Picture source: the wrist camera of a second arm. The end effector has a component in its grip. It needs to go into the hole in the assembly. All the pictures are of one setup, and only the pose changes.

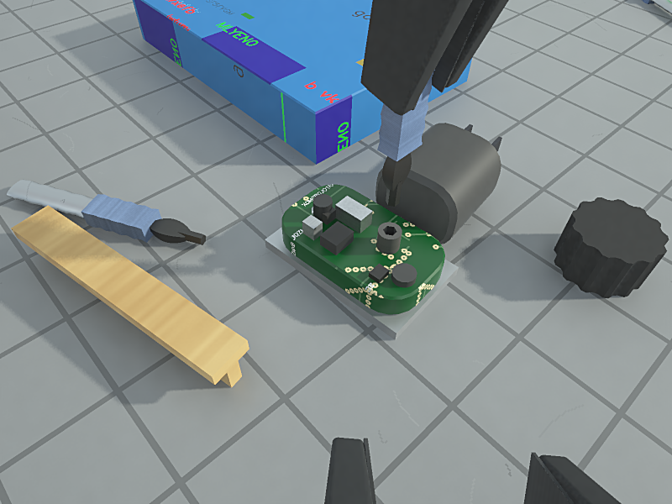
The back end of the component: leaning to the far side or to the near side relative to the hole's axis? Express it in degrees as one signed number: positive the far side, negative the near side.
0
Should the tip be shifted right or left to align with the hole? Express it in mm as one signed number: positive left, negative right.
0
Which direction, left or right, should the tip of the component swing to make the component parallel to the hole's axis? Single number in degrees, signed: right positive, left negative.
0
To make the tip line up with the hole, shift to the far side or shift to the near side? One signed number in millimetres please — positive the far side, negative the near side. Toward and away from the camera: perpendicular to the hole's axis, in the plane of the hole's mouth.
-2
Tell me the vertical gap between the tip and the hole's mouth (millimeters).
10 mm

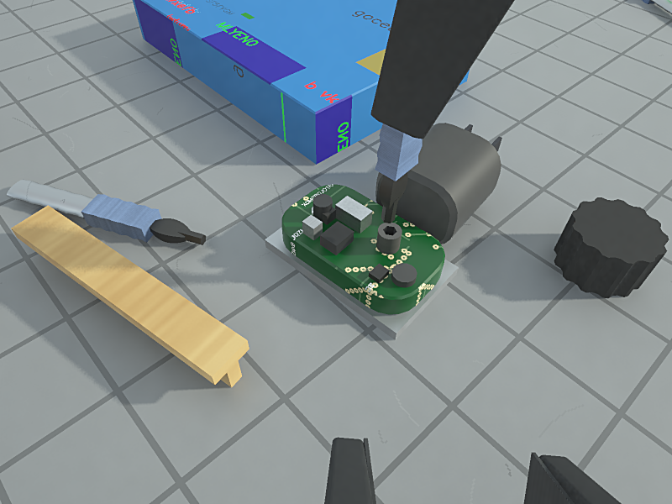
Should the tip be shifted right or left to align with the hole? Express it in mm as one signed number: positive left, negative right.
-1
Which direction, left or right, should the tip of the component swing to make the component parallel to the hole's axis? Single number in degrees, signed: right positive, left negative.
+2
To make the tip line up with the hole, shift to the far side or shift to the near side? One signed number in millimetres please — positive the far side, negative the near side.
+2
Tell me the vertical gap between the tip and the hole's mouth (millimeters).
7 mm

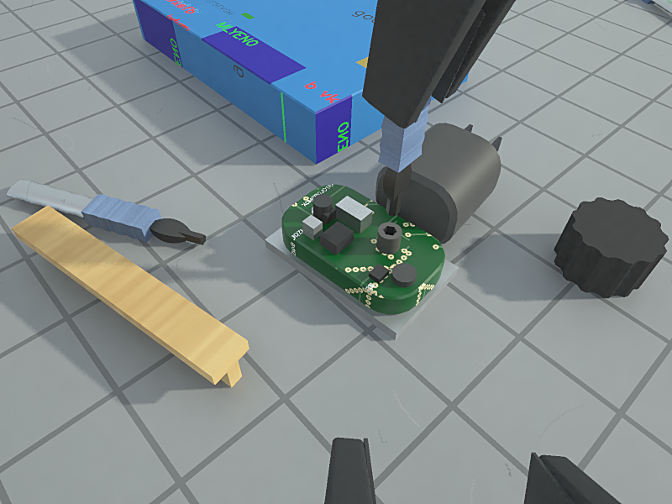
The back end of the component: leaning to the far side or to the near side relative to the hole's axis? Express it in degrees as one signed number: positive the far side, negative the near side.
0
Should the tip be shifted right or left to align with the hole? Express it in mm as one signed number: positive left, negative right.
0
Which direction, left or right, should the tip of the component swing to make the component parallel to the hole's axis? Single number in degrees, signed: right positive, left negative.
0
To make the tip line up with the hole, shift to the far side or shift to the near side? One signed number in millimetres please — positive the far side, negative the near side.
0
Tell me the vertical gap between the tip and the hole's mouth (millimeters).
8 mm

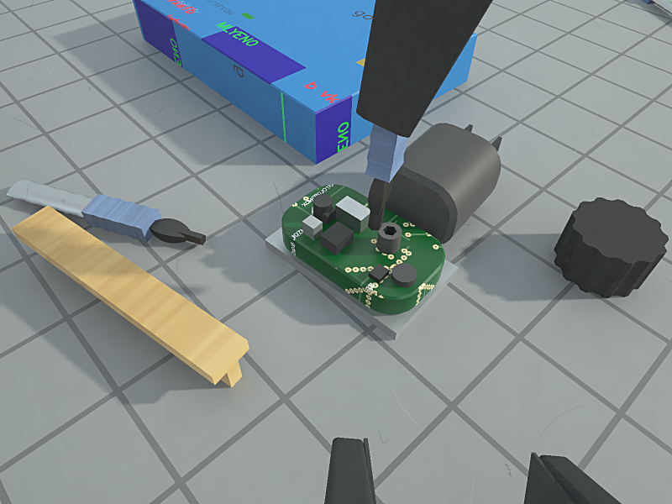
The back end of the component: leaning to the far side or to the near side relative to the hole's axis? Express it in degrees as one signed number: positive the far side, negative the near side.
+5
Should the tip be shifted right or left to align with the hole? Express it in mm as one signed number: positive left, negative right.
-5
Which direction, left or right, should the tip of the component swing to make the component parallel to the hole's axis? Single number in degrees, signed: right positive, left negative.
+3
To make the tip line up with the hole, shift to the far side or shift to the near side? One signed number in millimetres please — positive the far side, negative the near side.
+7
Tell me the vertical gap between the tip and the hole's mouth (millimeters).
8 mm
